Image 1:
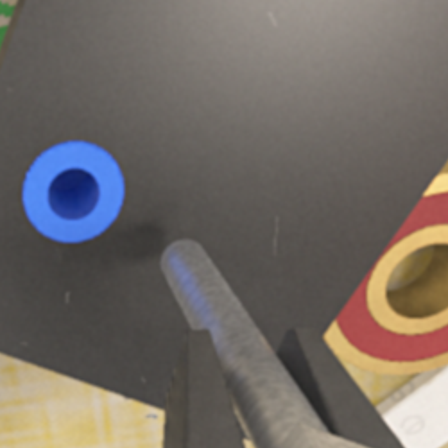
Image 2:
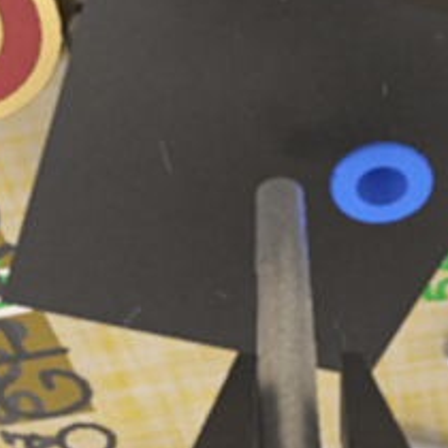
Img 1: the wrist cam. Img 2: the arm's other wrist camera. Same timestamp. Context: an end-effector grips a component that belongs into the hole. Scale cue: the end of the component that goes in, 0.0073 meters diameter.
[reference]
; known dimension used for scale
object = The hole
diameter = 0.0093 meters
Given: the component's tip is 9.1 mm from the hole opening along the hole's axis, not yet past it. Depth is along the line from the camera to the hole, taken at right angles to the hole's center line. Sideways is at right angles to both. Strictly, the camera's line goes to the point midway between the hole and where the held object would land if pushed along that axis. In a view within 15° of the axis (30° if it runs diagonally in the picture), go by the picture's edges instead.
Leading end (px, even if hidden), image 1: (181, 258)
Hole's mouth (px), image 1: (73, 194)
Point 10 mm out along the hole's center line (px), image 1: (78, 212)
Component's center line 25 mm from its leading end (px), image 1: (219, 322)
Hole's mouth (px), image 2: (382, 186)
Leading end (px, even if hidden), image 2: (279, 191)
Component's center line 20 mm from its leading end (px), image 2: (283, 288)
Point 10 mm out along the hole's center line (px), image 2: (390, 228)
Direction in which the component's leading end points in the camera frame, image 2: [-0.03, -0.53, 0.85]
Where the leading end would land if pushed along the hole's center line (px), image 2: (277, 154)
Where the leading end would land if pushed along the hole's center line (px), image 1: (170, 240)

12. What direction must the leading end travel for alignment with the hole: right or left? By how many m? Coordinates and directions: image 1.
0.0120 m left

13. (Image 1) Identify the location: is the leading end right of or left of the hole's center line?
Right

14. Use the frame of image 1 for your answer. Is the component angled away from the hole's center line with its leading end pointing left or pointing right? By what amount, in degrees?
0°

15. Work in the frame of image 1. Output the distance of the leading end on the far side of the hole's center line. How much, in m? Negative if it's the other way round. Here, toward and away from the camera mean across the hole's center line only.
+0.0157

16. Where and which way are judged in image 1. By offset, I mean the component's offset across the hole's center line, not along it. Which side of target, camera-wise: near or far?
Far.
